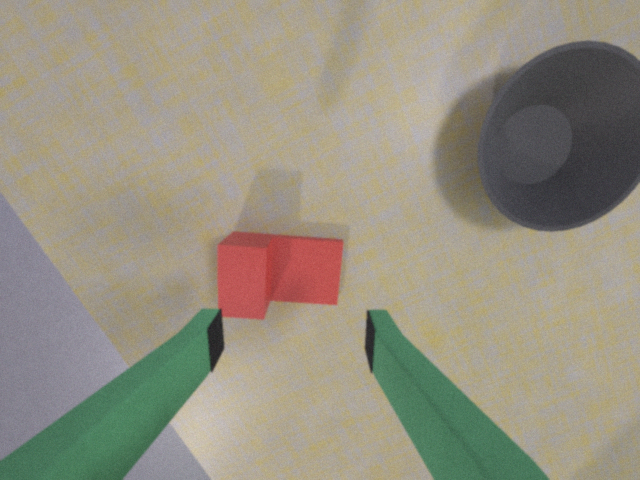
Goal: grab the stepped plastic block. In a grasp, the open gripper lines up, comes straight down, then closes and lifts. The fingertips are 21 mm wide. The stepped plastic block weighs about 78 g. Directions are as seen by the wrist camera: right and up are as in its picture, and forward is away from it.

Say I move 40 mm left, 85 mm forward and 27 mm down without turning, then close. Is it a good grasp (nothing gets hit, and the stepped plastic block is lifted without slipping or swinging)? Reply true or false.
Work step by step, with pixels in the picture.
Open fingertips: [206, 331] and [296, 331]
Their height above the table: 21 mm
Way in: clear.
Between the pads: nothing. They close 9 mm to the side of it.
Answer: false
